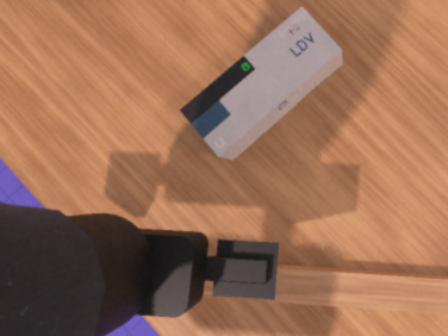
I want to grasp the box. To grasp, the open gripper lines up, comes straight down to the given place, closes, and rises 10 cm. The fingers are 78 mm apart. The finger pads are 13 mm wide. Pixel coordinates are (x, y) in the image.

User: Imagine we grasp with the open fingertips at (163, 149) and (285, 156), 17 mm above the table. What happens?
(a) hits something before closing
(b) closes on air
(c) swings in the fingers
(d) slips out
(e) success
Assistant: d
